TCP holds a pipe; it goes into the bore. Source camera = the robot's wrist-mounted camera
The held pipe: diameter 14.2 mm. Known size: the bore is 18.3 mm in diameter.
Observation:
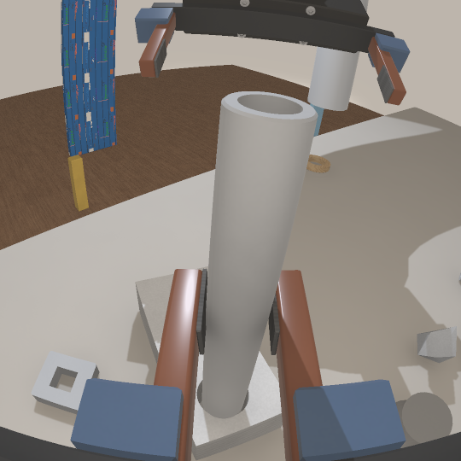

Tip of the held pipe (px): (222, 399)
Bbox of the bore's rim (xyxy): [196, 372, 248, 417]
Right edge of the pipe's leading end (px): (243, 403)
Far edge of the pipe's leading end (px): (226, 382)
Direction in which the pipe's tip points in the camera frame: [-0.11, 0.83, 0.55]
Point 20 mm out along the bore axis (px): (227, 367)
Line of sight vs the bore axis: 25°
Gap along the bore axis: 2 mm
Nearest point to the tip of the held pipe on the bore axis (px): (223, 391)
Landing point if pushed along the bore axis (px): (222, 402)

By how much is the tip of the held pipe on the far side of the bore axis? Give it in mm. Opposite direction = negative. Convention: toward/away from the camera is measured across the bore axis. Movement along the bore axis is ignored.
-3

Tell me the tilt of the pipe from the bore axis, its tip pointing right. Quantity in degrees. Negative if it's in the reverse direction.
0
